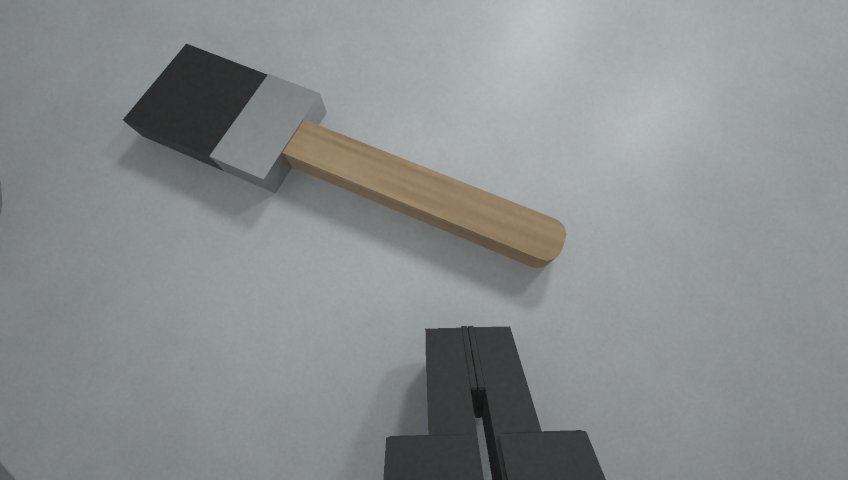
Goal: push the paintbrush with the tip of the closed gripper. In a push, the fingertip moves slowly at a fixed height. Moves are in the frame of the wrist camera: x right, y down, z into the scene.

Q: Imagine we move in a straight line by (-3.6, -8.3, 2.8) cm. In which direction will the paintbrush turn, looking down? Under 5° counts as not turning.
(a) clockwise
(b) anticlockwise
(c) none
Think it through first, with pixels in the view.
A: The push goes from (466, 339) to (375, 133).
In the view, it goes mostly up.
The center of mass is at (305, 146).
The push's line passes right of the center of mass.
Pushing up, right of the center of mass, turns it counterclockwise.
Answer: b
